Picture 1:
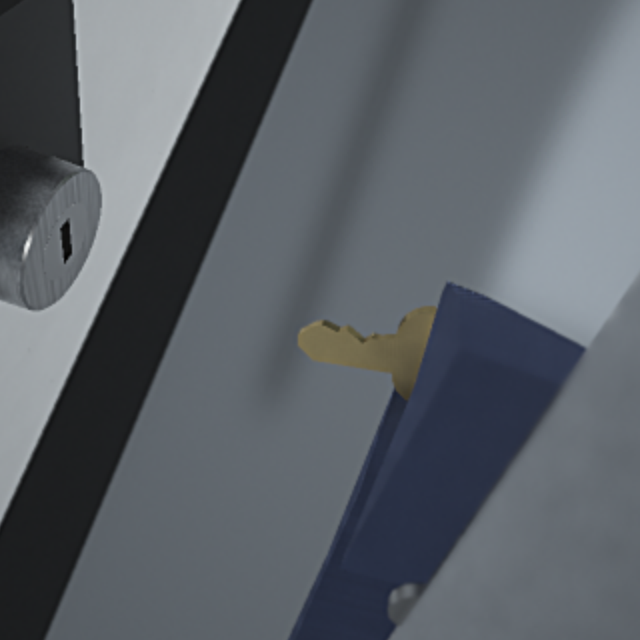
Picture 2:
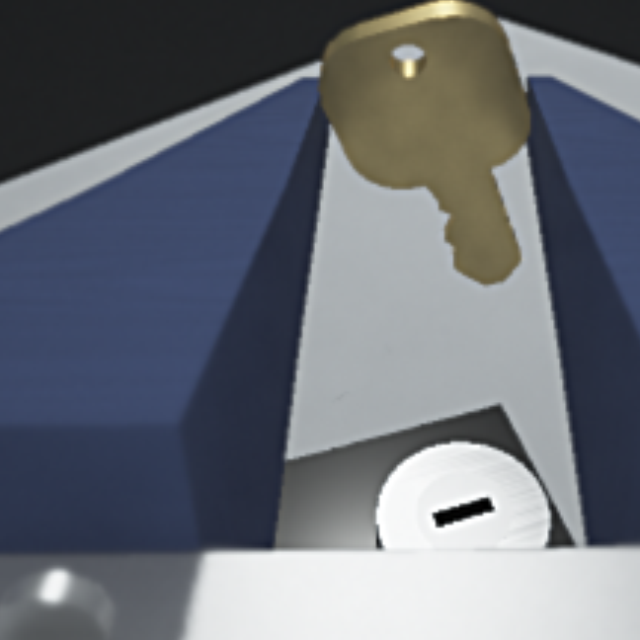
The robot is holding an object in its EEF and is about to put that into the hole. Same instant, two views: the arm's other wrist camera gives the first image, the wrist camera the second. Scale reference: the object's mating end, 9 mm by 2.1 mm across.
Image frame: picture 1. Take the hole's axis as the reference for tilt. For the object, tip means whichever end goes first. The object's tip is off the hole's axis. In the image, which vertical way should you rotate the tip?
Up
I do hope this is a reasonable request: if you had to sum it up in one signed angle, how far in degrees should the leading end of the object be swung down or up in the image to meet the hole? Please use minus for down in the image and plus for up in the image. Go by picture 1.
+9°
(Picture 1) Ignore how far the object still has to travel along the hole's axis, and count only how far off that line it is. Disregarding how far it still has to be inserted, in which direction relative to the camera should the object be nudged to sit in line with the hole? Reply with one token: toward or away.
toward
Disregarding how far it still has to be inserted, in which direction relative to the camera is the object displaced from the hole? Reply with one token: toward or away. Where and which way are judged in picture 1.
away
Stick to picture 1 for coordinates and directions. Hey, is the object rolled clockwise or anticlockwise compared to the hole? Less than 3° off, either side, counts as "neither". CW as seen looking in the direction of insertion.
clockwise
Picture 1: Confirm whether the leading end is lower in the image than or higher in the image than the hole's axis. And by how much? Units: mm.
lower, 2.9 mm
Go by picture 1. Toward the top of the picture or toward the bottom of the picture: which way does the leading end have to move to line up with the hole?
up
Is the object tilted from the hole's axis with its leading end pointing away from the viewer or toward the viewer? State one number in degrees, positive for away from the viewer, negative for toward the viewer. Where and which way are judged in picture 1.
17
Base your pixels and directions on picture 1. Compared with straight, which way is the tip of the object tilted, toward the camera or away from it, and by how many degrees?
Away from the camera, 17°
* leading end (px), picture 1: (300, 337)
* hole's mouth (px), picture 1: (66, 241)
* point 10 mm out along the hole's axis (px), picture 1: (122, 260)
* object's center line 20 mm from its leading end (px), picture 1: (397, 353)
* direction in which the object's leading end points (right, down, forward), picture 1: [-0.99, -0.16, 0.05]
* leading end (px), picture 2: (494, 278)
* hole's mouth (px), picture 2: (463, 512)
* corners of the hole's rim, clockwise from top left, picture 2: (430, 513), (489, 495), (496, 511), (436, 529)
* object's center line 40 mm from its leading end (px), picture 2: (400, 34)
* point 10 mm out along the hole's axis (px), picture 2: (464, 466)
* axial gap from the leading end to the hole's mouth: 45.1 mm
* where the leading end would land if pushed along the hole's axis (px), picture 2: (486, 510)
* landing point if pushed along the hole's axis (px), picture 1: (64, 257)
